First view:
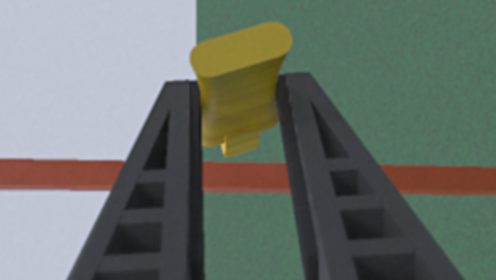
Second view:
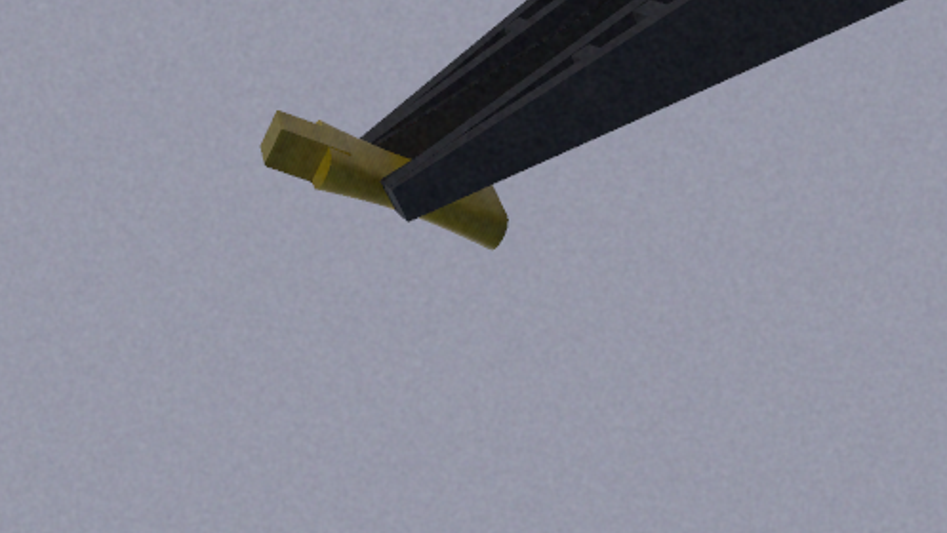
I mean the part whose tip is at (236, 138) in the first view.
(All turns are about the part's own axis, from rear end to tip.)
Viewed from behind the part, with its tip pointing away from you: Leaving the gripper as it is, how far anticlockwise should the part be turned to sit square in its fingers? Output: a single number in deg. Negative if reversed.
-15

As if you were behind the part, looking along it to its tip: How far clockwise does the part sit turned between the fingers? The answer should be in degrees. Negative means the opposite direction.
-15

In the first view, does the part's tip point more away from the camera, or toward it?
away
